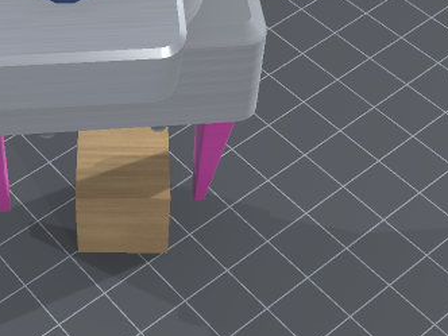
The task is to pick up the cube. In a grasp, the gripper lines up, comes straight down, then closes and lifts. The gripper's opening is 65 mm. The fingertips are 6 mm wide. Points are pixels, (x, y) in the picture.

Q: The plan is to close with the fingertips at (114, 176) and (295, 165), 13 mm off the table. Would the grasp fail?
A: Yes.
